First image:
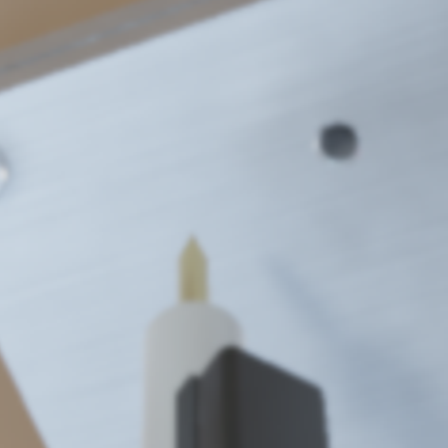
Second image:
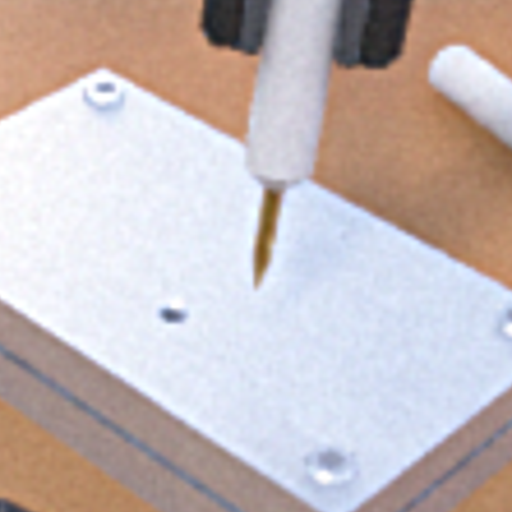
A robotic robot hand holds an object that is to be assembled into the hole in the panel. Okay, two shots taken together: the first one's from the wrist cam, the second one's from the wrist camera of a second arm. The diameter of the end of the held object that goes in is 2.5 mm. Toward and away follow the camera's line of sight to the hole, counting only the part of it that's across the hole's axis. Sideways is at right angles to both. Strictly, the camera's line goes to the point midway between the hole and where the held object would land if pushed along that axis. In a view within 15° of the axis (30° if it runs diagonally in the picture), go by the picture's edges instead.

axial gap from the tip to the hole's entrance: 9.9 mm
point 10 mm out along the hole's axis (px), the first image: (321, 190)
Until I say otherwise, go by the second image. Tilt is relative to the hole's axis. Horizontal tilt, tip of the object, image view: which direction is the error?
Left
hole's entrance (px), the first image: (337, 144)
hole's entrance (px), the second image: (172, 312)
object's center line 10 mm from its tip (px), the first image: (193, 307)
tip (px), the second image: (256, 290)
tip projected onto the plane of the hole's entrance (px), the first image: (215, 189)
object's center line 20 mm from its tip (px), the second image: (285, 123)
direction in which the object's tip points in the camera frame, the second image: [-0.08, 0.87, 0.48]
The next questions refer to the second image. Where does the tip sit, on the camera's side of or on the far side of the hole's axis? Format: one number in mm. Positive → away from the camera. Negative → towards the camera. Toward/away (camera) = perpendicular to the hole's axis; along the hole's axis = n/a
-6.4
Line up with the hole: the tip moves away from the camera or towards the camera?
away
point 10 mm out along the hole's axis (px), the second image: (180, 246)
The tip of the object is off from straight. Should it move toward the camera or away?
away
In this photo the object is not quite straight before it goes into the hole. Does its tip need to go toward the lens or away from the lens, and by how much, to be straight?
Away from the lens, 15°
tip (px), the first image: (192, 235)
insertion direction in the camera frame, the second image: [-0.01, 0.73, 0.68]
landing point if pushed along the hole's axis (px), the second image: (246, 355)
